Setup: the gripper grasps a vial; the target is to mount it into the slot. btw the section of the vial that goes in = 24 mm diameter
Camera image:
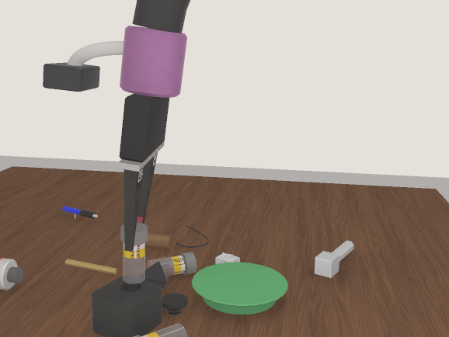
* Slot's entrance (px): (131, 286)
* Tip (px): (133, 279)
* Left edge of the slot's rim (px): (120, 287)
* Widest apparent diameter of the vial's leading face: 20 px
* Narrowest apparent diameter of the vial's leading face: 9 px
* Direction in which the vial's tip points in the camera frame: [-0.04, 0.97, 0.25]
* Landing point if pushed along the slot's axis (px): (134, 288)
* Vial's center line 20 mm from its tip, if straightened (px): (133, 262)
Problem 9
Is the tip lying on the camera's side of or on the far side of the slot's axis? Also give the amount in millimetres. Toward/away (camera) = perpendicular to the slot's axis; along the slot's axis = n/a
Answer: Unclear from this view: somewhere between 10 mm to the camera's side and 1 mm to the far side. I'd look again from closer, or from another side.
